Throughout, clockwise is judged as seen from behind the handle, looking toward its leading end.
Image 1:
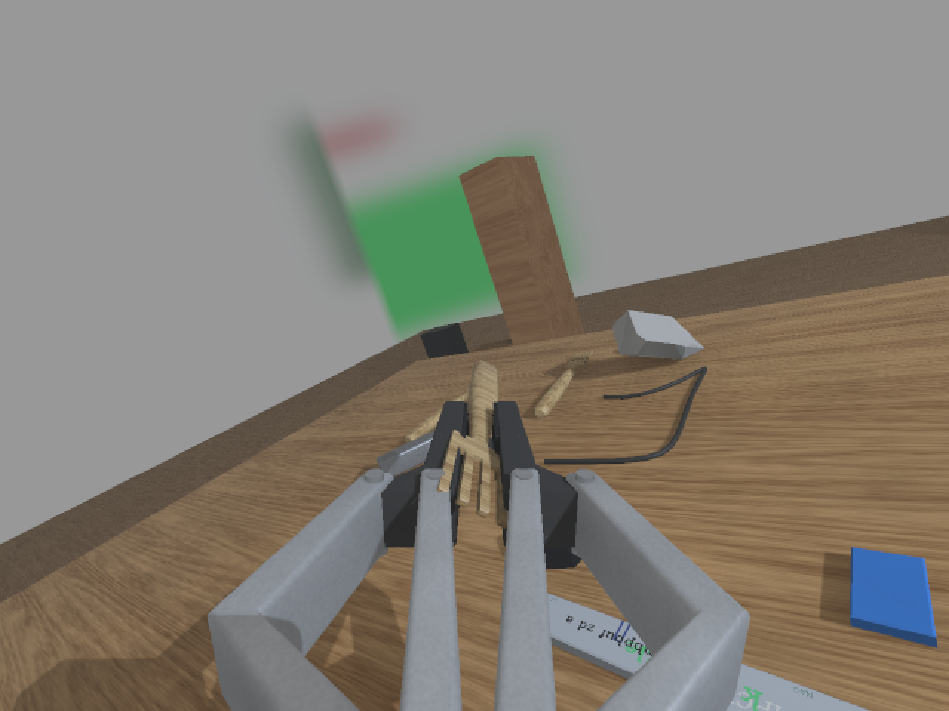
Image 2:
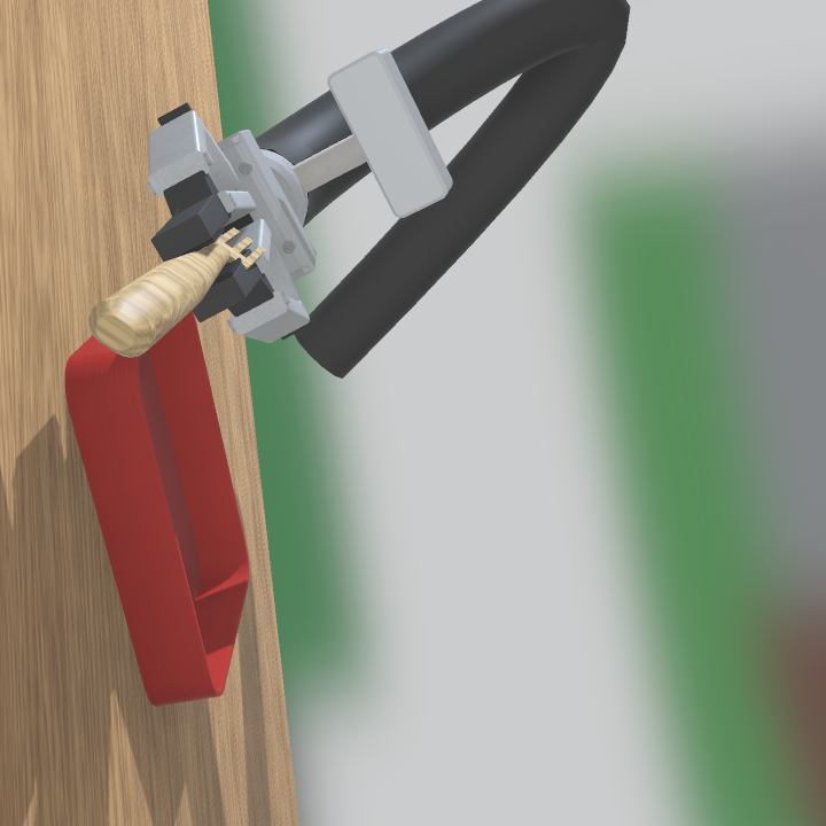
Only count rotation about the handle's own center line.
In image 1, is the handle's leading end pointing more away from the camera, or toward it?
Away
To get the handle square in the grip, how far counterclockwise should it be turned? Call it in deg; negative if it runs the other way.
28.0
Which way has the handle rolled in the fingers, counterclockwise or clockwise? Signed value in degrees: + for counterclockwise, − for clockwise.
-28.0
